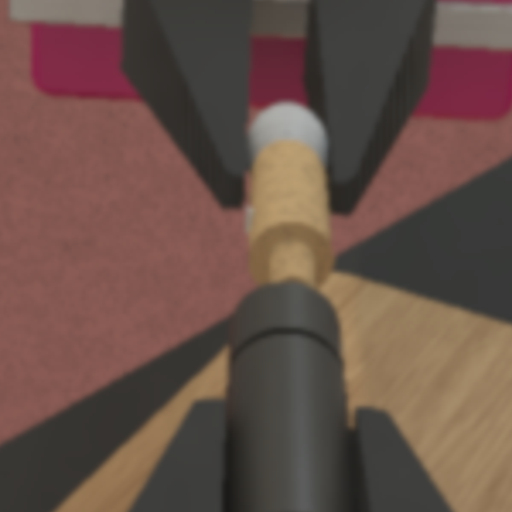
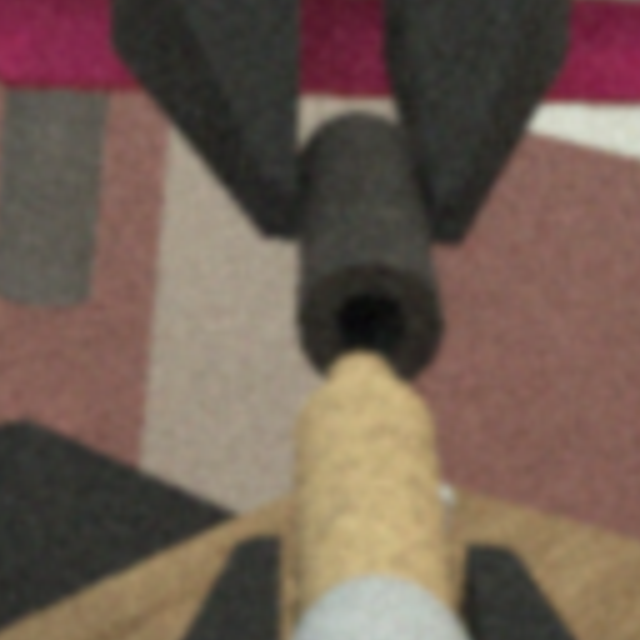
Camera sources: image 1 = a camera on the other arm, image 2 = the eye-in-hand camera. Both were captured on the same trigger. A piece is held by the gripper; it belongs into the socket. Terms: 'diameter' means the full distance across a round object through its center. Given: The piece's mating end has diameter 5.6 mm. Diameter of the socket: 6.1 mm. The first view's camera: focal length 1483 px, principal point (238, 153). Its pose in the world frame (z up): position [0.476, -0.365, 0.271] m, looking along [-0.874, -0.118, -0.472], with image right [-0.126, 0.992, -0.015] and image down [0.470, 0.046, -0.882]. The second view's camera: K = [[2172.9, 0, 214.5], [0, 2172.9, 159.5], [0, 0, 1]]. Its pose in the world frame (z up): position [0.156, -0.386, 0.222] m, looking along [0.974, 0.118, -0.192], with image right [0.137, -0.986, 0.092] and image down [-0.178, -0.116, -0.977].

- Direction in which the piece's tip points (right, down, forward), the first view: [-0.02, 0.36, -0.93]
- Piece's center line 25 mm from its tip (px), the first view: (289, 214)
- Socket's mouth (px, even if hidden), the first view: (284, 329)
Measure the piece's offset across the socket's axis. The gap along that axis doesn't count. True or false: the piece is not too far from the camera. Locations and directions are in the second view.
False
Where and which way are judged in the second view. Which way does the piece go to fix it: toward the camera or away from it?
Toward the camera, 0.8 mm.
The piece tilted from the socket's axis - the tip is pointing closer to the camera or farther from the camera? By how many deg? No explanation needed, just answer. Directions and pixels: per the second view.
0 degrees
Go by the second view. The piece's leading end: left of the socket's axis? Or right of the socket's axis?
Left
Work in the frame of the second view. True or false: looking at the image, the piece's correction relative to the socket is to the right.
True
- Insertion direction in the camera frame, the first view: [-0.02, 0.37, -0.93]
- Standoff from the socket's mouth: 10.2 mm
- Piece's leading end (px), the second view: (360, 384)
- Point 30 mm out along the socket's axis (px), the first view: (282, 221)
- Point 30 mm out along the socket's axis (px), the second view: (383, 481)
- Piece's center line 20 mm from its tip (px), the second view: (367, 496)
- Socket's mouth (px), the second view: (370, 326)
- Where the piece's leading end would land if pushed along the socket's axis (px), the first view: (294, 337)
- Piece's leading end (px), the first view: (292, 296)
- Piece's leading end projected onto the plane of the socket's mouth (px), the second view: (357, 336)
